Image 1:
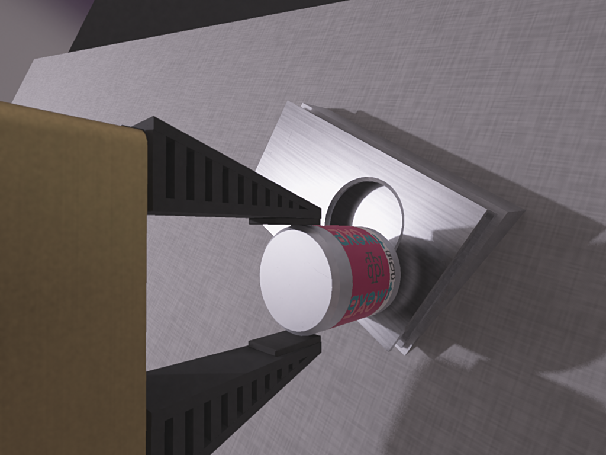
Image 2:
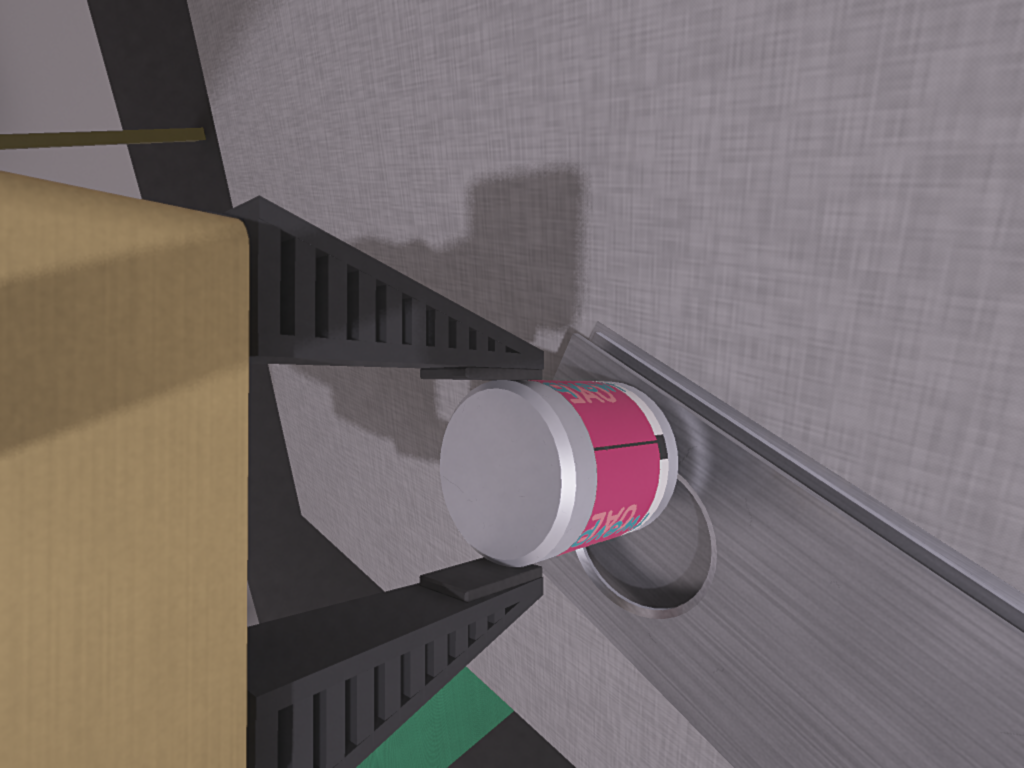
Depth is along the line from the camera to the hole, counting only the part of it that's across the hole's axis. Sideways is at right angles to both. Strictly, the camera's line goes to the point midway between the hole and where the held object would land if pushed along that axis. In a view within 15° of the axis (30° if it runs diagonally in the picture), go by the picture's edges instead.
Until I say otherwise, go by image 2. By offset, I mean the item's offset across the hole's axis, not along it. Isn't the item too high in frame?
Yes

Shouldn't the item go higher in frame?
No

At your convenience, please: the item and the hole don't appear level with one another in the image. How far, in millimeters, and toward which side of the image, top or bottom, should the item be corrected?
Toward the bottom, 22.7 mm

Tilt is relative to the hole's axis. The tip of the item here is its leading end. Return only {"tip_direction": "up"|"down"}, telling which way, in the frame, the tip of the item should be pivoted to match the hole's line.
{"tip_direction": "up"}

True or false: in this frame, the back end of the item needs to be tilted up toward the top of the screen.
False
